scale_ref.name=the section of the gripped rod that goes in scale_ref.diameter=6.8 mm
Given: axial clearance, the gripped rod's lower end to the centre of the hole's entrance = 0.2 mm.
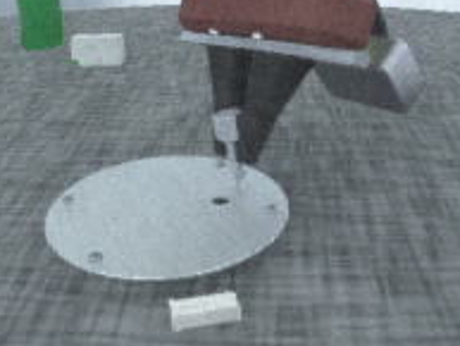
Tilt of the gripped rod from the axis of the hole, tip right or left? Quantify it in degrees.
Right, 8°

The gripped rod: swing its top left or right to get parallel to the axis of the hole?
Right
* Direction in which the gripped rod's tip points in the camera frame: [0.14, 0.86, 0.49]
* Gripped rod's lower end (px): (241, 191)
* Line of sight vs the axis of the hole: 62°
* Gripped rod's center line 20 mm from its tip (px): (234, 154)
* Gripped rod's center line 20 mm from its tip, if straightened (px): (240, 154)

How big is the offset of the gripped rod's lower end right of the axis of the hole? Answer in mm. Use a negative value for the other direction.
+10.1

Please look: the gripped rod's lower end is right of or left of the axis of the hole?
Right

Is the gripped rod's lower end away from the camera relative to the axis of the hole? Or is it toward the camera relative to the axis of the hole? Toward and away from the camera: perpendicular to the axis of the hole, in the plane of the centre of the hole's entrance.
Away
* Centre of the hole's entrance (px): (220, 200)
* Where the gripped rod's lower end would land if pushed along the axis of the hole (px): (241, 191)
